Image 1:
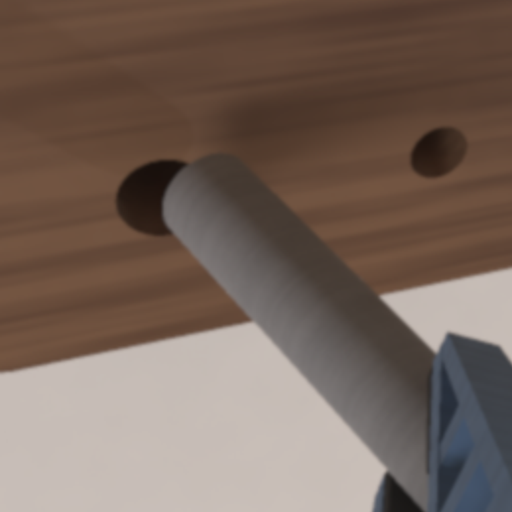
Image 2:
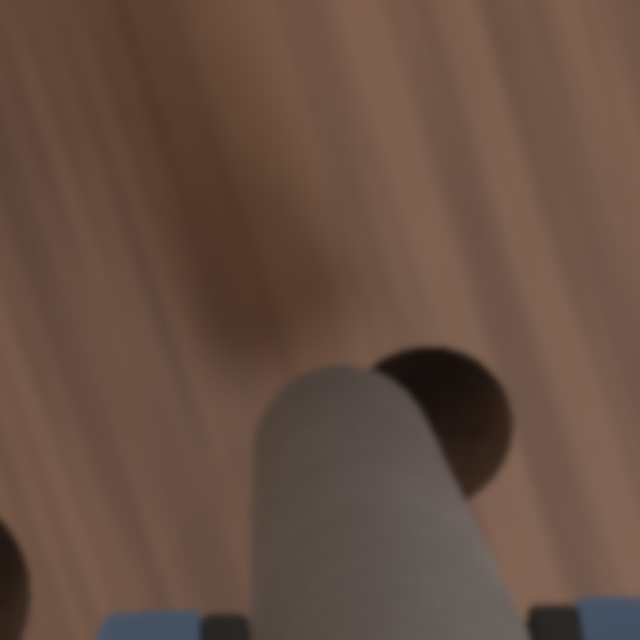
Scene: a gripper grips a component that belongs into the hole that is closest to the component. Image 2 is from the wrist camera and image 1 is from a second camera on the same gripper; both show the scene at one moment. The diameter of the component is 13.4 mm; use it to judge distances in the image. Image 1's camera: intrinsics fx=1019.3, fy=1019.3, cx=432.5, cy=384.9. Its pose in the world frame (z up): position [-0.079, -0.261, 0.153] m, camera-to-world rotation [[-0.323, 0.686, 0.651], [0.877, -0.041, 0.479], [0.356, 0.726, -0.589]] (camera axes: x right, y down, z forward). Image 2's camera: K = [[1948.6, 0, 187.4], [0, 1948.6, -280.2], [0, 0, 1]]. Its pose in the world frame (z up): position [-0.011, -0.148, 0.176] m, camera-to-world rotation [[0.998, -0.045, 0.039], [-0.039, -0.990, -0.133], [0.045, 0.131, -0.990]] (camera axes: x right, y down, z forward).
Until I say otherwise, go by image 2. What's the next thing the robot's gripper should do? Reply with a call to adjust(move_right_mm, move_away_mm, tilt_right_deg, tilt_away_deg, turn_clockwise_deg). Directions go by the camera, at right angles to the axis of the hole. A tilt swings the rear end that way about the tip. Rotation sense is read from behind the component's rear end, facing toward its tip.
adjust(6.7, 4.6, -1, 18, 0)
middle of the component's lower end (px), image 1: (207, 196)
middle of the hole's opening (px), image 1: (164, 198)
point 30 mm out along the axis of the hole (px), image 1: (212, 345)
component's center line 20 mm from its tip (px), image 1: (290, 283)
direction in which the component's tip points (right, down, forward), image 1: [-0.63, -0.63, 0.46]
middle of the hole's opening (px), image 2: (426, 429)
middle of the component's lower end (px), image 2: (343, 460)
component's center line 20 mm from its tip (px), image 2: (357, 523)
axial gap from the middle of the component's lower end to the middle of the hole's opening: 9.2 mm
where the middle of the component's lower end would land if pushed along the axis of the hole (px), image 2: (328, 400)
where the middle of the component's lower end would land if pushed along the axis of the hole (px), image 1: (193, 156)
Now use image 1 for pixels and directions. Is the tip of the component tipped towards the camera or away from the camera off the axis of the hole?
towards
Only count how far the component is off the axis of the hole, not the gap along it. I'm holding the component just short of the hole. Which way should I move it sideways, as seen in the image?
Left.
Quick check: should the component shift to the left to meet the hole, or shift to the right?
It should shift to the left.
